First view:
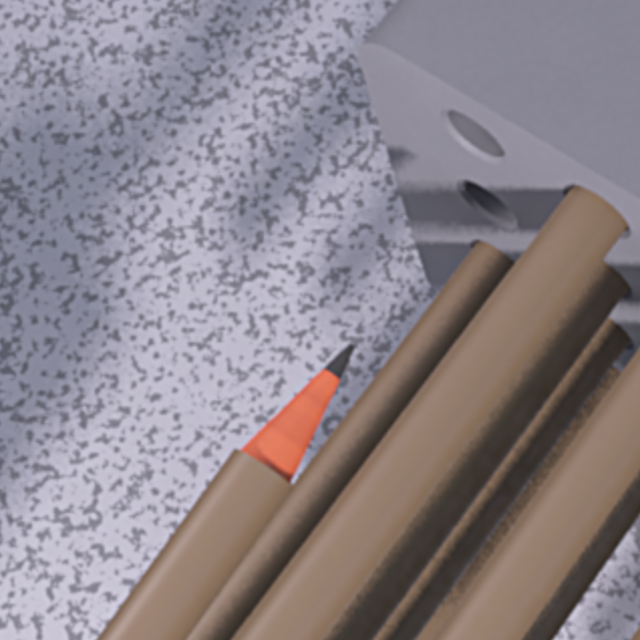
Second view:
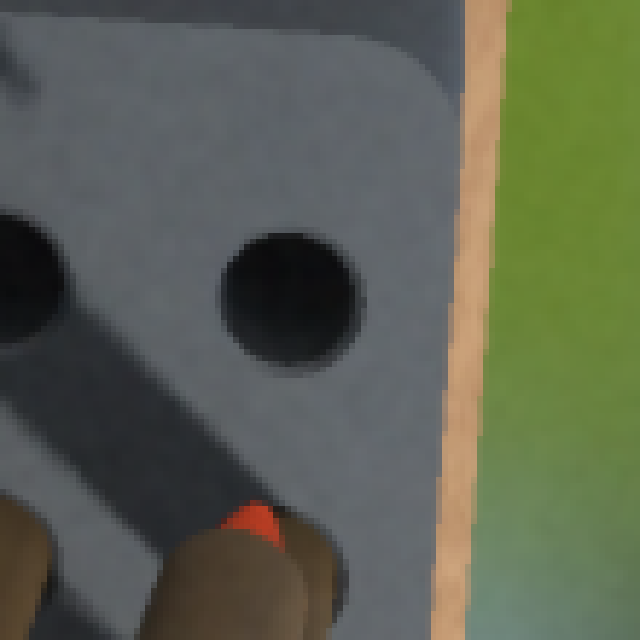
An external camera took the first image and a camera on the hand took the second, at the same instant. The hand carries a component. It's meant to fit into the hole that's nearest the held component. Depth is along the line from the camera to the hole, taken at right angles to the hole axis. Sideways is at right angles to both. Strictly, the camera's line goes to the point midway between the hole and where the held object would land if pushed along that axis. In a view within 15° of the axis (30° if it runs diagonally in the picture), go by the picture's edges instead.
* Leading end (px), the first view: (352, 344)
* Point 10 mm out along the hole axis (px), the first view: (424, 199)
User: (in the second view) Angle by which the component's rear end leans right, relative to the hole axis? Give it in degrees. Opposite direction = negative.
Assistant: -3
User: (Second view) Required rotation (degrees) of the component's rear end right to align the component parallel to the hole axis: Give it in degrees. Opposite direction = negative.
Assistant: 3
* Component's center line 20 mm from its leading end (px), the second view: (225, 616)
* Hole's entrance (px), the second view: (286, 301)
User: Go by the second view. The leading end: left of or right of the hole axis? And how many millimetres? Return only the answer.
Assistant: 0 mm
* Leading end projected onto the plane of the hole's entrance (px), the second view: (285, 366)
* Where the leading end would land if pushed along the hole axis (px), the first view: (500, 153)
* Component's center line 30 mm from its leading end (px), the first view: (198, 559)
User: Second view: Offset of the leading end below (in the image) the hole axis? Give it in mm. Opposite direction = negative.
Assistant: 4
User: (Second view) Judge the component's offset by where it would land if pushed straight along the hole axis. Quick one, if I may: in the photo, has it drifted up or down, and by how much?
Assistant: Down, 4 mm
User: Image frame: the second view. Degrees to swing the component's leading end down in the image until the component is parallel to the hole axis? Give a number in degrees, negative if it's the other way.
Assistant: 1
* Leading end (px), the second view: (262, 501)
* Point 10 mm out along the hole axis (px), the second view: (278, 341)
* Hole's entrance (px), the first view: (473, 137)
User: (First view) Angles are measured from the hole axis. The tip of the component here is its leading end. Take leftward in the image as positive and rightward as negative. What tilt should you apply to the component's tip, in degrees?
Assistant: -2°
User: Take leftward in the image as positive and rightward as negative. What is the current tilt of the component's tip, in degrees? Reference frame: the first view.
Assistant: 2°
